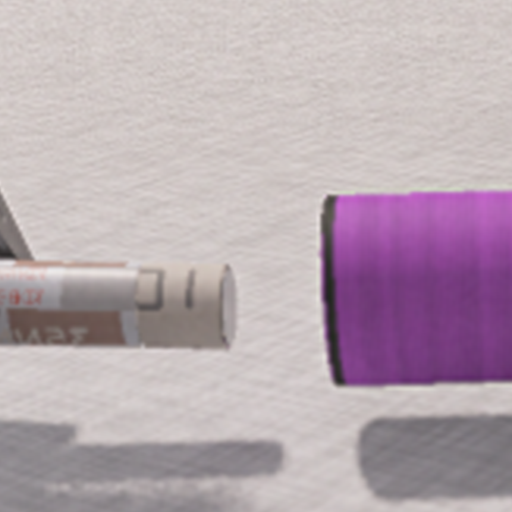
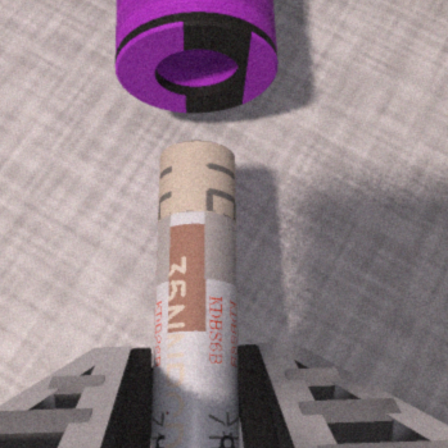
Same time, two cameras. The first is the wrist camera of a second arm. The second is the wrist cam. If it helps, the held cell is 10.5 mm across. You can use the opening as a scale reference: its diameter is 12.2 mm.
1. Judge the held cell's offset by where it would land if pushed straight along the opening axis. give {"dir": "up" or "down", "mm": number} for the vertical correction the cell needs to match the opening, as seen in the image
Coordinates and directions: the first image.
{"dir": "up", "mm": 1.4}
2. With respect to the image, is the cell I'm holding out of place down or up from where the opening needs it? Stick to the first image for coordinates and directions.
down
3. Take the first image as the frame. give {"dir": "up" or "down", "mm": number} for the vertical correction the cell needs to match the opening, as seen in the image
{"dir": "up", "mm": 1.4}
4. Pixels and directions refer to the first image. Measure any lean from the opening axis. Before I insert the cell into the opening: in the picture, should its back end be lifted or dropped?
Dropped
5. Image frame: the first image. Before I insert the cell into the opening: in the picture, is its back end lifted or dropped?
Lifted
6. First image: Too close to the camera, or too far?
Too far.
